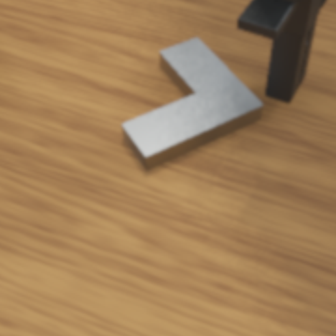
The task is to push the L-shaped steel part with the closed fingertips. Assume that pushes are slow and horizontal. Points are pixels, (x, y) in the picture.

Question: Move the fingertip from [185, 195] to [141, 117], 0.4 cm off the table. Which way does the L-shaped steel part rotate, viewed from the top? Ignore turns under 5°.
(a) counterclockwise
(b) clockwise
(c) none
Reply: b
